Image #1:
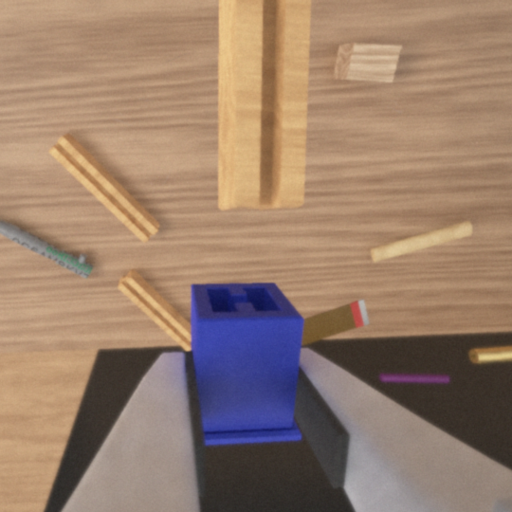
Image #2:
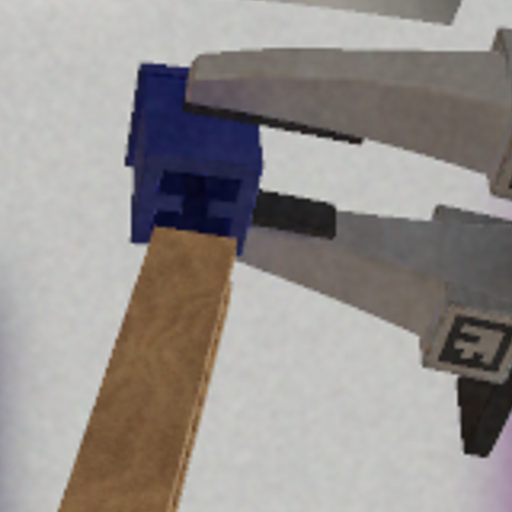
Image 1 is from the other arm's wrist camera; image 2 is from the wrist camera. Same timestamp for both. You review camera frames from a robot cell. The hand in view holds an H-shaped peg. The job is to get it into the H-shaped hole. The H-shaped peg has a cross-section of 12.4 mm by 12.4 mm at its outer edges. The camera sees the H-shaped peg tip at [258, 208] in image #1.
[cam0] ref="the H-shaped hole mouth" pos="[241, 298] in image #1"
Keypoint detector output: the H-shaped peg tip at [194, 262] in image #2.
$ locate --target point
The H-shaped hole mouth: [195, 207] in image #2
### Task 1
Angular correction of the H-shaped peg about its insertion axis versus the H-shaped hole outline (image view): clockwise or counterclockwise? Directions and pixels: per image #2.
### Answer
clockwise
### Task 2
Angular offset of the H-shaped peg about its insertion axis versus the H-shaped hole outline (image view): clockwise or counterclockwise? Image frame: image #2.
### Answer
counterclockwise
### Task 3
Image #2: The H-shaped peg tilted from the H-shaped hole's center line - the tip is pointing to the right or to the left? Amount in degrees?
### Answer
right, 10.9 degrees
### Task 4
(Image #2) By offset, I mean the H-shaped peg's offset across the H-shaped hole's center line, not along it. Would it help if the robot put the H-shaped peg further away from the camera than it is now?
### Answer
Yes
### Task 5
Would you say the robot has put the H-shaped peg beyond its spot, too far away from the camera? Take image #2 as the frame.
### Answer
No
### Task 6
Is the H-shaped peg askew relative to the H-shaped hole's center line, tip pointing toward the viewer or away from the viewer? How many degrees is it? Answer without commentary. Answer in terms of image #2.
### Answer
away, 2.2 degrees
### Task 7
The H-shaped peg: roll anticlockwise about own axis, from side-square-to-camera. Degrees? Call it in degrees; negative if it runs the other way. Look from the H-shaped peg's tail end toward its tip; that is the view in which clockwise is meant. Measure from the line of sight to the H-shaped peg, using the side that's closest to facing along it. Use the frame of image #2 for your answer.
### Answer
9.1
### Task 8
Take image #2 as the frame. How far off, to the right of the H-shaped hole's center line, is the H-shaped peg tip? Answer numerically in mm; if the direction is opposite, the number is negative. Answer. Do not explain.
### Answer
-0.4
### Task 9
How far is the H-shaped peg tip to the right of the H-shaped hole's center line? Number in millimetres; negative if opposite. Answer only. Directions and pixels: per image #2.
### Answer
-0.4
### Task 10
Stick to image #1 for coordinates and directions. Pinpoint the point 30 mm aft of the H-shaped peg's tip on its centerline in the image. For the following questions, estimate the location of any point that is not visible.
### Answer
[261, 35]
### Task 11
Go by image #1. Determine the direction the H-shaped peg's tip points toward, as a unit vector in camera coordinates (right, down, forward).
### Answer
[0.01, 0.99, 0.15]
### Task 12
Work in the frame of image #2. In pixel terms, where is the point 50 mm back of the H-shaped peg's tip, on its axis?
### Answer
[122, 506]
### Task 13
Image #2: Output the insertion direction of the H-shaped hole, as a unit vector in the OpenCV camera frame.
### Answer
[0.04, -0.78, 0.63]
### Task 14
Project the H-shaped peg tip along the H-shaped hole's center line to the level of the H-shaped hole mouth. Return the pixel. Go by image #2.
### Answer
[192, 194]
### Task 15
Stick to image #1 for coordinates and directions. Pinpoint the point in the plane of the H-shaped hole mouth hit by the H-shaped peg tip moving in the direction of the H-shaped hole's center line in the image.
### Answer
[252, 296]
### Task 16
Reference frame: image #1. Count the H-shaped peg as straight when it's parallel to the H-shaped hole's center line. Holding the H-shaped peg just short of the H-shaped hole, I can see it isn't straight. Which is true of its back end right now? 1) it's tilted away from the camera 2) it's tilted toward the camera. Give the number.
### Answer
1
